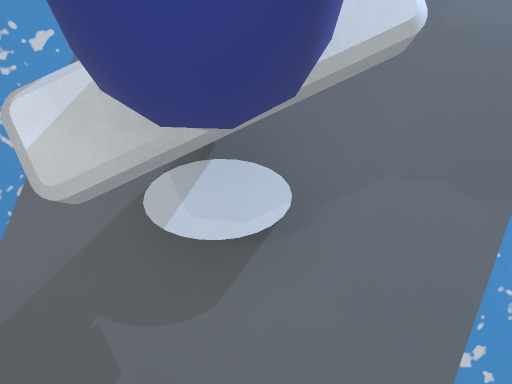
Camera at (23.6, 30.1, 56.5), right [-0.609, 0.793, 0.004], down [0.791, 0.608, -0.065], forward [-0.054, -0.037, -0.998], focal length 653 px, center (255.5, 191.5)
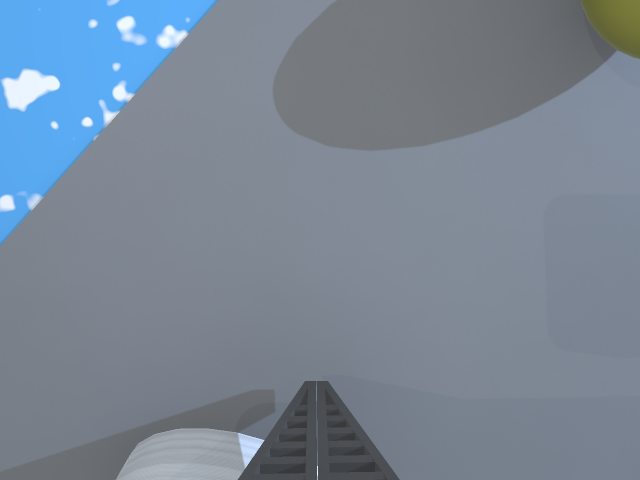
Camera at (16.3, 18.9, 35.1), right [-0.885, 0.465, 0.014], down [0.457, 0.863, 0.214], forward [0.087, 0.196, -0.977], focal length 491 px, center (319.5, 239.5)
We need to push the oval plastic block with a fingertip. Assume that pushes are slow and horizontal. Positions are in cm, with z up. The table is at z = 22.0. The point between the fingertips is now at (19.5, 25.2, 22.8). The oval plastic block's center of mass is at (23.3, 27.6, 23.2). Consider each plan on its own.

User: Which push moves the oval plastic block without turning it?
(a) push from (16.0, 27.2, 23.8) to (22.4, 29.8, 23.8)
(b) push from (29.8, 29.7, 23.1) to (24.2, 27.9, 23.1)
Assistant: (b)

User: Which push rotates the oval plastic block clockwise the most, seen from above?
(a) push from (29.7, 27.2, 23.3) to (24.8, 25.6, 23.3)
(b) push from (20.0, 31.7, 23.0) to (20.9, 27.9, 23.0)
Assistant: (a)

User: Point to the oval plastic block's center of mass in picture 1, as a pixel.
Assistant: (218, 200)

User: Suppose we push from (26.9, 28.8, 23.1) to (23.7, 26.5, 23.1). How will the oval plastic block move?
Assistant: It slides, and turns clockwise by about 35° (seen from above).

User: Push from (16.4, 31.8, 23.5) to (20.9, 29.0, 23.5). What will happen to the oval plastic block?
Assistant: It slides along with almost no turn.
